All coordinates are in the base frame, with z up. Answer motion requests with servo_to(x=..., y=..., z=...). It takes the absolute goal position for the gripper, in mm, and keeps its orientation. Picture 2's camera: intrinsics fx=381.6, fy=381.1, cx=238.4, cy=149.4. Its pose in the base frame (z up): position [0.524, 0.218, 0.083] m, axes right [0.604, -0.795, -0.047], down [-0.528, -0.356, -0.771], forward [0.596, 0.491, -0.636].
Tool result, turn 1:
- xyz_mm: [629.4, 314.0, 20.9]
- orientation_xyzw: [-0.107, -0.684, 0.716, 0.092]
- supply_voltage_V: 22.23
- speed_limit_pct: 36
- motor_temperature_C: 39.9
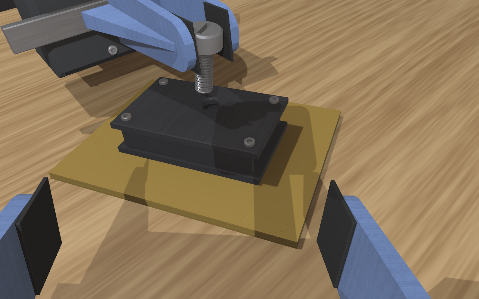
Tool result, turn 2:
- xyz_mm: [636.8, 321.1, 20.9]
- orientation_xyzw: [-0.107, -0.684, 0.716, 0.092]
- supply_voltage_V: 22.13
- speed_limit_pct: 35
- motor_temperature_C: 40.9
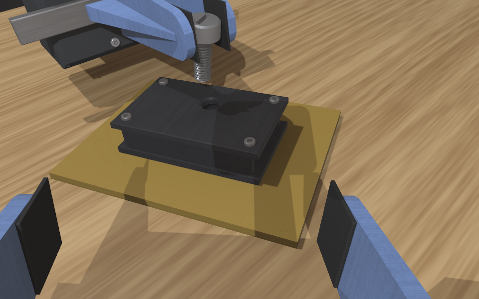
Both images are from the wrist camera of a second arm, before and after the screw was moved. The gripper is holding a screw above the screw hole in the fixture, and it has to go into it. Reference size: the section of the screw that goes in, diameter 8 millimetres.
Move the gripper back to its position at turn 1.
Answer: servo_to(x=629.4, y=314.0, z=20.9)
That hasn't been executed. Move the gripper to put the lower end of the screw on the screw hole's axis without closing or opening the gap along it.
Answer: servo_to(x=635.1, y=316.3, z=20.9)
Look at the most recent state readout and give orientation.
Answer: [-0.107, -0.684, 0.716, 0.092]
